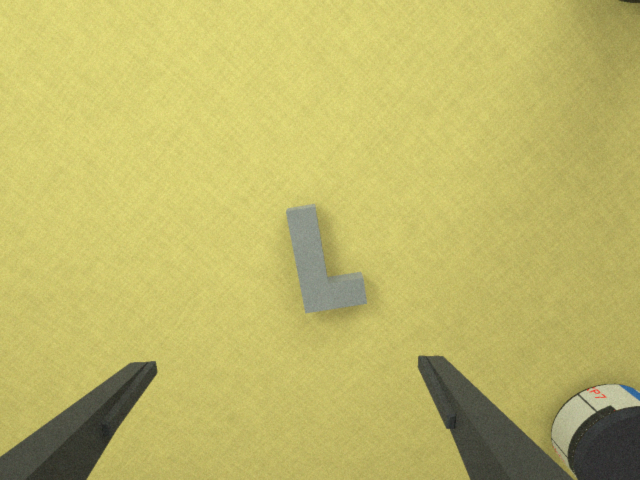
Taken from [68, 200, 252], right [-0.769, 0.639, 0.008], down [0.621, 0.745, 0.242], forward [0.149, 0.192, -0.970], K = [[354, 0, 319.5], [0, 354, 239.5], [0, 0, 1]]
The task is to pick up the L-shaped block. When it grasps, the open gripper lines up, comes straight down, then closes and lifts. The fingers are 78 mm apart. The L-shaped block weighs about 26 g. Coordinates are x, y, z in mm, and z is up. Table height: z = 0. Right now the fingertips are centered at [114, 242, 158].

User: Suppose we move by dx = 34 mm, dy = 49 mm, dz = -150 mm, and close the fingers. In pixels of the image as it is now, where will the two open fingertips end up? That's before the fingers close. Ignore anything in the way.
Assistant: [260, 318] and [363, 316]

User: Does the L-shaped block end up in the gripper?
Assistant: No

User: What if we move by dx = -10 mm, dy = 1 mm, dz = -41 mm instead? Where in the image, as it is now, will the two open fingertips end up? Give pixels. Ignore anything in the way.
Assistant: [221, 295] and [411, 291]

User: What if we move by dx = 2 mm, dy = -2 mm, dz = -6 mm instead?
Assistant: [157, 354] and [403, 349]

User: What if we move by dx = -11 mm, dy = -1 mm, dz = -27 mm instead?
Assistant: [208, 306] and [419, 302]

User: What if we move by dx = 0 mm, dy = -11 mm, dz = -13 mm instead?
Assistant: [150, 320] and [387, 315]

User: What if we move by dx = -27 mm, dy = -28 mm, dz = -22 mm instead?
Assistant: [183, 224] and [417, 220]

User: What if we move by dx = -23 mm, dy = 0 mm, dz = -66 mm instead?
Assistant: [253, 255] and [419, 252]

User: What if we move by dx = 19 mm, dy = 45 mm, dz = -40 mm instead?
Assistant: [241, 407] and [418, 403]
